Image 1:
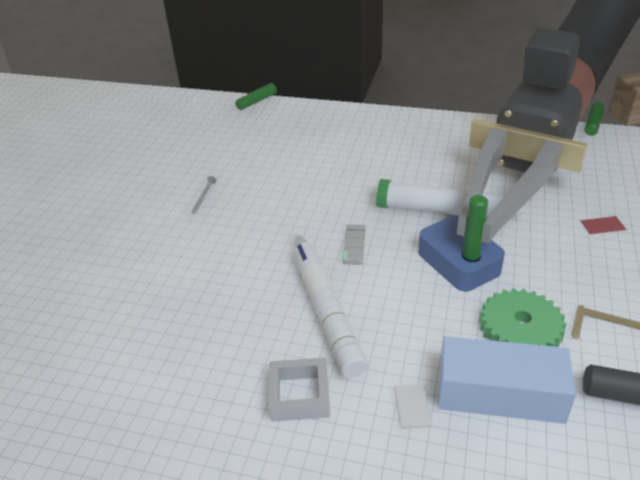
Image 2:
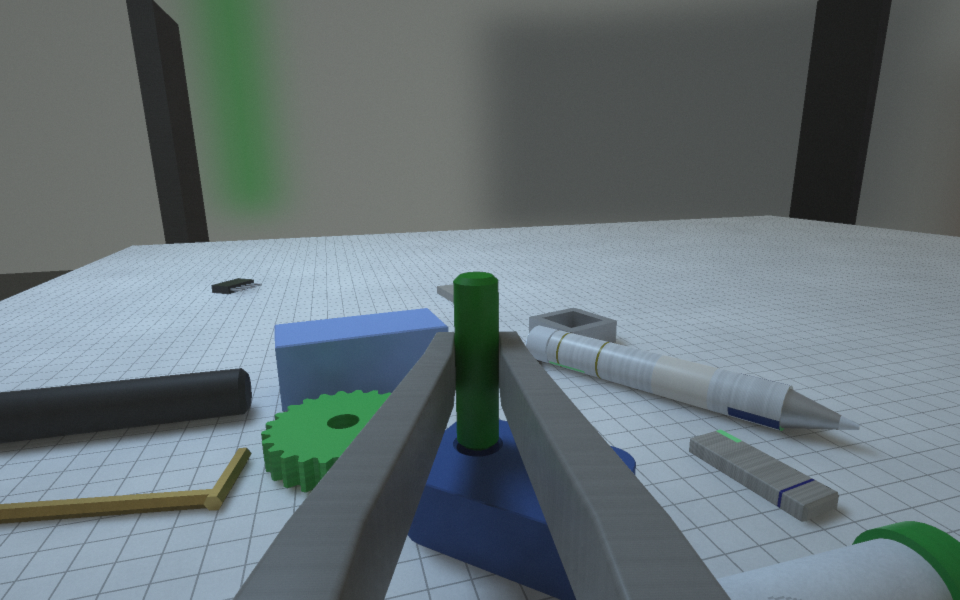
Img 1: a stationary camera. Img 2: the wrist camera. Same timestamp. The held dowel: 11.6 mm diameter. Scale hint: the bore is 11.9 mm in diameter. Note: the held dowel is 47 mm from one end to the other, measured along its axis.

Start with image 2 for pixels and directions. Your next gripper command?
It's lined up and straight, so push it straight in.
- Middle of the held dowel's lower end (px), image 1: [471, 255]
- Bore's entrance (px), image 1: [471, 255]
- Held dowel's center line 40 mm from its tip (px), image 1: [478, 207]
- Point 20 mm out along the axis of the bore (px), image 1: [474, 232]
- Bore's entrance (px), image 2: [478, 443]
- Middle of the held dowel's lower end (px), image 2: [477, 442]
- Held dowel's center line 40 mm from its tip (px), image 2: [476, 302]
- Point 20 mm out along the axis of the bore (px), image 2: [476, 375]
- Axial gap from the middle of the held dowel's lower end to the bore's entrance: 0 mm
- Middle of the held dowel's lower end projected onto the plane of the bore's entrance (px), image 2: [477, 442]
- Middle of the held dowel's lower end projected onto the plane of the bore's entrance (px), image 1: [471, 255]
